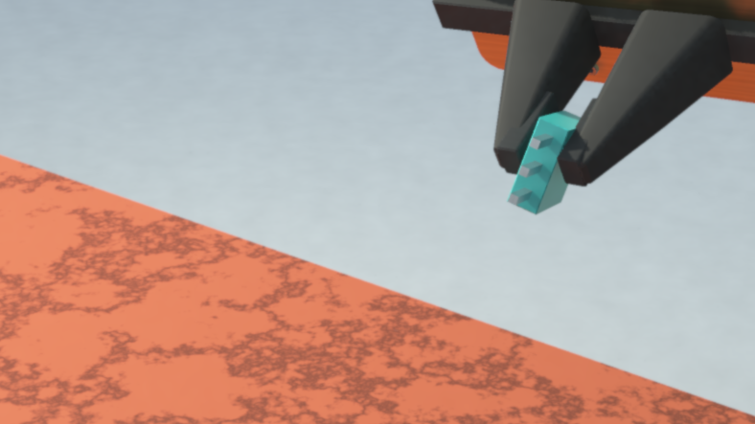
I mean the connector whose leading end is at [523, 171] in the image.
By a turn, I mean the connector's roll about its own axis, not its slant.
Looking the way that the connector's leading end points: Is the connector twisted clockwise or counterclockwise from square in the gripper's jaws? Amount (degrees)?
counterclockwise, 16 deg
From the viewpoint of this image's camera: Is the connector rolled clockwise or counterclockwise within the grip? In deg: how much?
clockwise, 16 deg
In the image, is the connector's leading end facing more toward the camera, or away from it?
toward
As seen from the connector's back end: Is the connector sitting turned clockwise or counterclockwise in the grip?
counterclockwise
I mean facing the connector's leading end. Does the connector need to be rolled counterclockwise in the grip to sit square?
yes
